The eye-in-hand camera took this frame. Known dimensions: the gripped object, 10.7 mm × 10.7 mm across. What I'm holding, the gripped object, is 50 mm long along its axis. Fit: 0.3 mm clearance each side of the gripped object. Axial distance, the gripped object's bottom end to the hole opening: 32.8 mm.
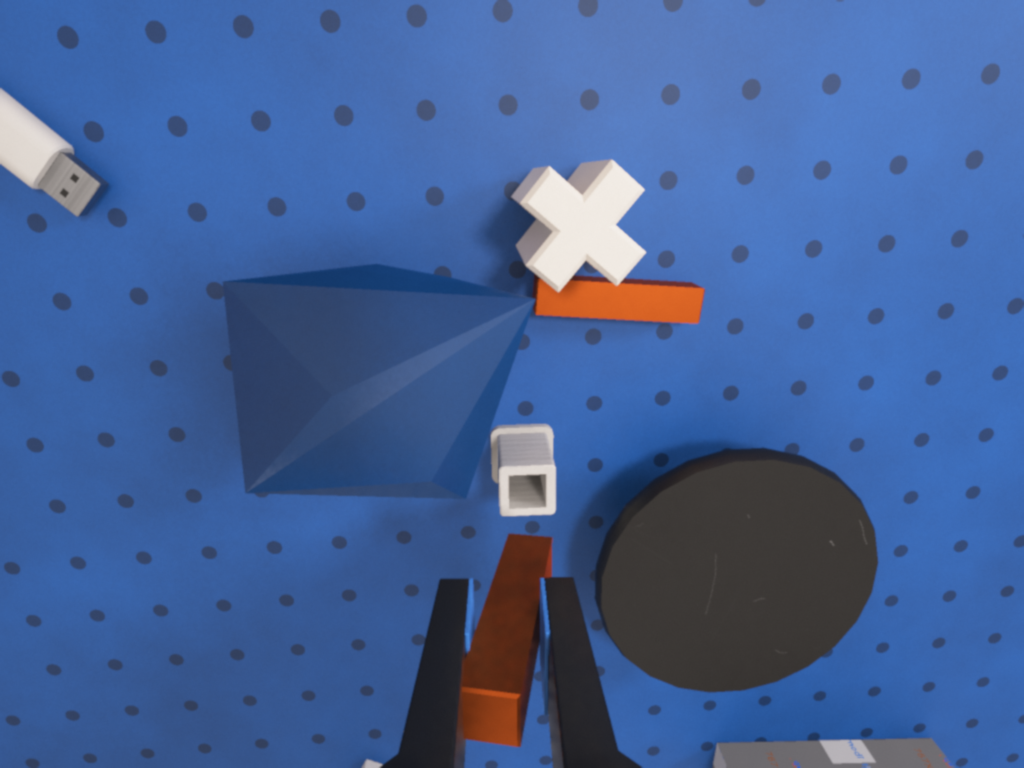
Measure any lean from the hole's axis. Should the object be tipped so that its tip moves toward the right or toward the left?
Its tip should move toward the left.

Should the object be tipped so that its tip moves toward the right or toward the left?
Its tip should move toward the left.

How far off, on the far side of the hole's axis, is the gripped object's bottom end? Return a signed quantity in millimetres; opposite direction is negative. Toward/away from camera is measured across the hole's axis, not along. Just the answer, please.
-2.0

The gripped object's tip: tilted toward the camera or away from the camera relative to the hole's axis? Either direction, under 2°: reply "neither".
away

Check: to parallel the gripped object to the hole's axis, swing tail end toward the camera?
no

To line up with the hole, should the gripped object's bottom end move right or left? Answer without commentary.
right

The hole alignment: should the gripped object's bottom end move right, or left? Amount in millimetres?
1.5 mm right

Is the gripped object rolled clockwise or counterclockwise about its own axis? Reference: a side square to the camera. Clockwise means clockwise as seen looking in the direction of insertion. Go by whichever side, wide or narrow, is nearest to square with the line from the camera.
counterclockwise
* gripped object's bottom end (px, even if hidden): [530, 553]
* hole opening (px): [527, 491]
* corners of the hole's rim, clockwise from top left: [508, 475], [546, 473], [546, 507], [508, 509]
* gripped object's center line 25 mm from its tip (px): [513, 620]
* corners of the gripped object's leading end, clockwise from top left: [510, 534], [550, 537], [550, 572], [511, 569]
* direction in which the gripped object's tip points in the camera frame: [0.18, -0.27, 0.95]
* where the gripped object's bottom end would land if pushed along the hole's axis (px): [521, 486]
